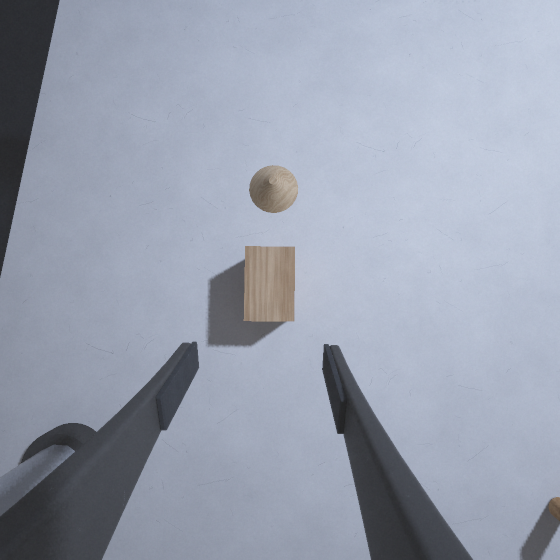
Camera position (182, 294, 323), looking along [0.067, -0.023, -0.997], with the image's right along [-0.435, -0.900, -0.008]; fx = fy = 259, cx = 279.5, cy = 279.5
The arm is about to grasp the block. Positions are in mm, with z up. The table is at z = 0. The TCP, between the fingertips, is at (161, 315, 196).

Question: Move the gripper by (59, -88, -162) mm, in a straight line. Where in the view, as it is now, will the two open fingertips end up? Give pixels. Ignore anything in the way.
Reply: (293, 241) and (347, 241)

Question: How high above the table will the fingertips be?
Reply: 34 mm

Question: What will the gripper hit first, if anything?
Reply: The block
